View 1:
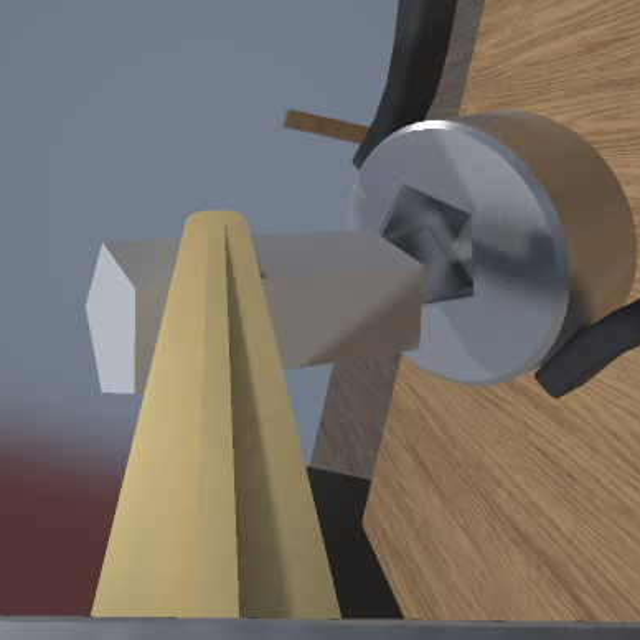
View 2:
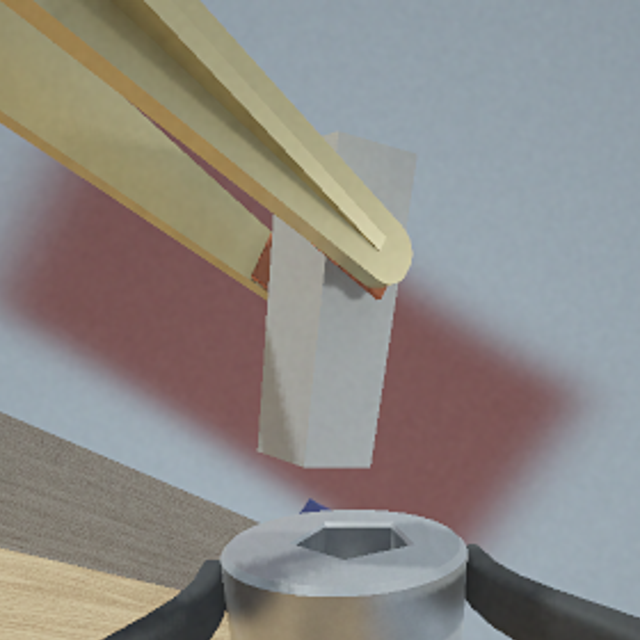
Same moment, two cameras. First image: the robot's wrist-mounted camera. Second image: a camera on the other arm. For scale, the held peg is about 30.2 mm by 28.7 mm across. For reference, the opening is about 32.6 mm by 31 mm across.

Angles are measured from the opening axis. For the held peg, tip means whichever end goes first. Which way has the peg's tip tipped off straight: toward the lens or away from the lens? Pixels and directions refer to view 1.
Toward the lens, by 2°.

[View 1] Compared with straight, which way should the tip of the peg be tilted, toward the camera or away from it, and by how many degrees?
Away from the camera, 2°

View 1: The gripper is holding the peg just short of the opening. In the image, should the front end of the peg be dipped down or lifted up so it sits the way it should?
up

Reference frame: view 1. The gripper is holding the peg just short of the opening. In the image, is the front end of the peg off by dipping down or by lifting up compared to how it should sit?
down

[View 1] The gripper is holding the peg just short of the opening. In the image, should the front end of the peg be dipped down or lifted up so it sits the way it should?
up

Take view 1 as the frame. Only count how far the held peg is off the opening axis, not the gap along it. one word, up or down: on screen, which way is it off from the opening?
down

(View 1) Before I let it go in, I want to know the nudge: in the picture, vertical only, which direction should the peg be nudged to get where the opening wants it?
Up

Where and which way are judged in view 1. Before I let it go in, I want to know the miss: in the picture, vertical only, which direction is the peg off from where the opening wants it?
Down

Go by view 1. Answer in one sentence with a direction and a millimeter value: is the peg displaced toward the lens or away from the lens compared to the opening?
It is displaced 5.7 mm toward the lens.
